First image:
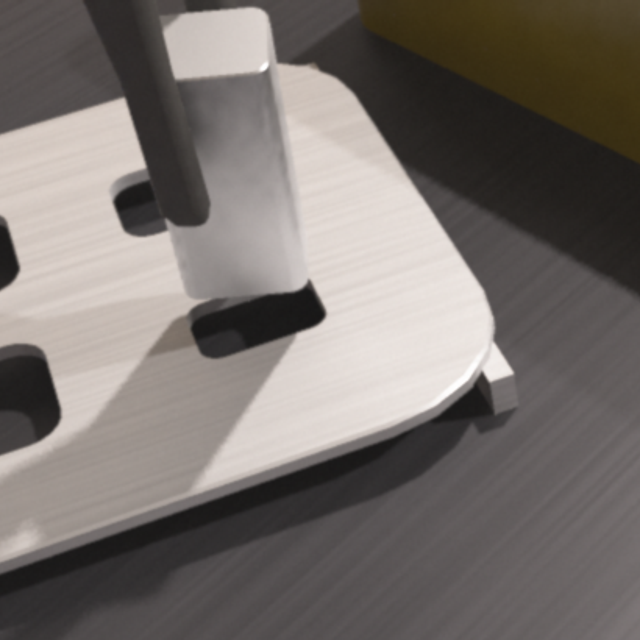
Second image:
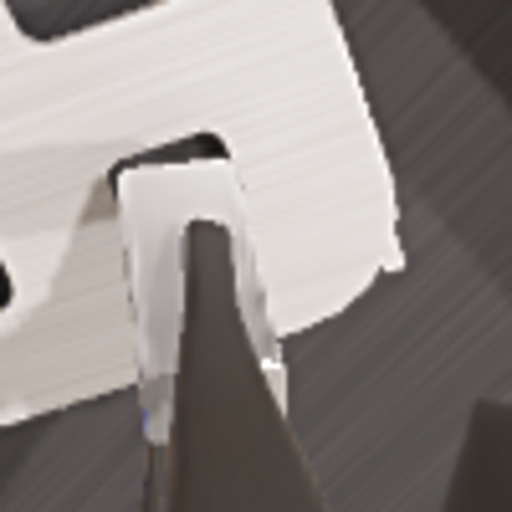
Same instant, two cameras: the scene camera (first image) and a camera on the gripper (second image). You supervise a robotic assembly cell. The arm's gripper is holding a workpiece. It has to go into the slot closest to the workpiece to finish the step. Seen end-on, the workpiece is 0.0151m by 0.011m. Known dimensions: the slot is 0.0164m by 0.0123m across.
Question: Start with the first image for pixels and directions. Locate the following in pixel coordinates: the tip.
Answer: (246, 263)
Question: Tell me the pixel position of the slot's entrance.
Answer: (256, 315)
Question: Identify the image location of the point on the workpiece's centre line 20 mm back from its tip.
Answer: (220, 143)
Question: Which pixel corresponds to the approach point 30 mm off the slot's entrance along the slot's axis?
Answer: (199, 107)
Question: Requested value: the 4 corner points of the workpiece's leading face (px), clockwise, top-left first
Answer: (186, 236), (307, 225), (309, 291), (183, 302)
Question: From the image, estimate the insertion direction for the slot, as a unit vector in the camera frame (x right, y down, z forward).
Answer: [0.13, 0.76, 0.64]
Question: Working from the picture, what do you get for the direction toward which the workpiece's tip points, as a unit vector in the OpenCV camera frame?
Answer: [0.05, 0.63, 0.78]
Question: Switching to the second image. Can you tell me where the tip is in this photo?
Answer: (177, 197)
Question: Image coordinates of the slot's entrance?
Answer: (175, 184)
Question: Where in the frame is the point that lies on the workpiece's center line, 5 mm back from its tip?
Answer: (182, 222)
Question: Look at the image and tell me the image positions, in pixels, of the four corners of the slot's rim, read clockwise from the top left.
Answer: (100, 165), (218, 125), (249, 203), (134, 242)
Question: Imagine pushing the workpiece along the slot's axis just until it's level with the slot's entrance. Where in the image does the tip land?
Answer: (176, 172)
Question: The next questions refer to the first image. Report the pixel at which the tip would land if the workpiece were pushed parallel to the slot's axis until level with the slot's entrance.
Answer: (258, 306)
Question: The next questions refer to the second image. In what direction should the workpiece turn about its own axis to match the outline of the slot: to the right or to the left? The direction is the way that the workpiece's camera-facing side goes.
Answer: Left
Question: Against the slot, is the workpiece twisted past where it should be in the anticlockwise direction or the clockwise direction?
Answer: clockwise
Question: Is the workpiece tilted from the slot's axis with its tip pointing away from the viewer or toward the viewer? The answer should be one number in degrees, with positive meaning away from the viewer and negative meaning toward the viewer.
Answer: -11
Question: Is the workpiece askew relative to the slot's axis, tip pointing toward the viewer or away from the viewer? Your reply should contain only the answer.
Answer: Toward
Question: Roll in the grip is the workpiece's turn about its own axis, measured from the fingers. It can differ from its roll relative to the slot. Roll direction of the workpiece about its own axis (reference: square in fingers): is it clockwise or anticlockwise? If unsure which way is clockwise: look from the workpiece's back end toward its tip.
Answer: Anticlockwise
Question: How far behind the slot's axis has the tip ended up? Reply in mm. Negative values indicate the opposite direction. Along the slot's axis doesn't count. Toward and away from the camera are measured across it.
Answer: -2
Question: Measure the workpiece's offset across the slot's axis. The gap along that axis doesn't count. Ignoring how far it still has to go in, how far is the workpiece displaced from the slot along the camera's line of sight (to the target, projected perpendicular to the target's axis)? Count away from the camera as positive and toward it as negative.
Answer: -2 mm
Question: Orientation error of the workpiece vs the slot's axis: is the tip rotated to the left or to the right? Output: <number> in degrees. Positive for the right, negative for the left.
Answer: -4
